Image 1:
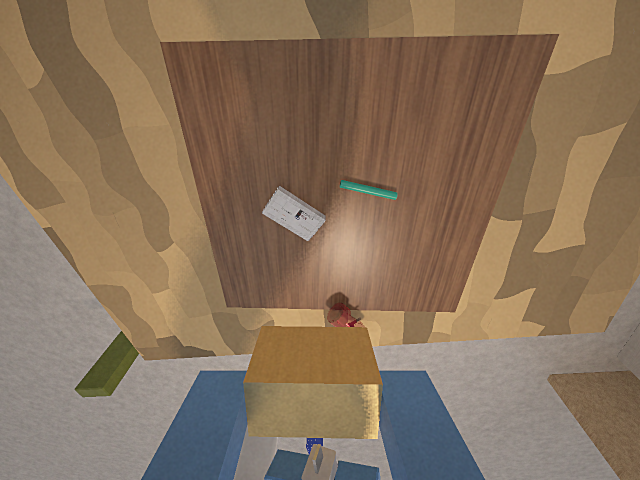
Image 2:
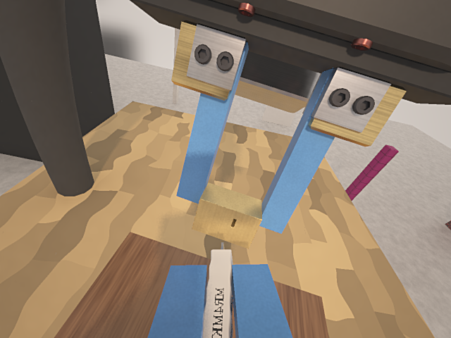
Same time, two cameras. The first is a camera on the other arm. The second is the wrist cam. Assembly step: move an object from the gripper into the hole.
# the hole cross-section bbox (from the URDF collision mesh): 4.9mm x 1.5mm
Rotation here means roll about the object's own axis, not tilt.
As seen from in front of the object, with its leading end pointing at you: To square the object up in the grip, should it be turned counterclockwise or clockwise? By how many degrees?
5.9 degrees counterclockwise

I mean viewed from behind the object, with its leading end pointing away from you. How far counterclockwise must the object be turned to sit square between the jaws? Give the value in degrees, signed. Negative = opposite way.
-5.9

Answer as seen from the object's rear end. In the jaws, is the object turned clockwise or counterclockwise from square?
Counterclockwise
